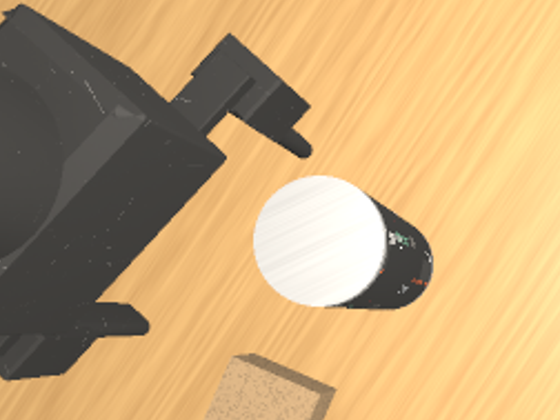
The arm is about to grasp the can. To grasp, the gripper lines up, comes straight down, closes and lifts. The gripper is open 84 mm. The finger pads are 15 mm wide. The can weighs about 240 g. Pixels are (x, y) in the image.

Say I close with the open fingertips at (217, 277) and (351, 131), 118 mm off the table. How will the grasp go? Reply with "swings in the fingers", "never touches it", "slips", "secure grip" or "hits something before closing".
slips
